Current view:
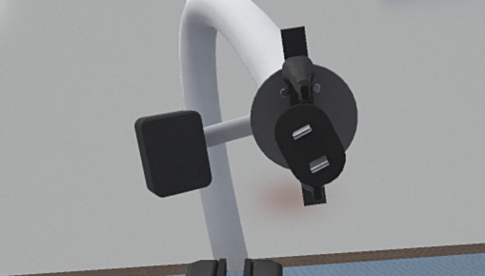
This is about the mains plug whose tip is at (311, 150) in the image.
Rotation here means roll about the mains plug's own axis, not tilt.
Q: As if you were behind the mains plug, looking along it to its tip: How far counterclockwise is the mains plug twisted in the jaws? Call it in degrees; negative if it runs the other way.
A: -20.0
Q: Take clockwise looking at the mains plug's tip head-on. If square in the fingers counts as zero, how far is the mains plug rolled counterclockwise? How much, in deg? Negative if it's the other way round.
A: 20.0
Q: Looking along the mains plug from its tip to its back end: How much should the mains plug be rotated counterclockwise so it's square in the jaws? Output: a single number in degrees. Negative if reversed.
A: -20.0
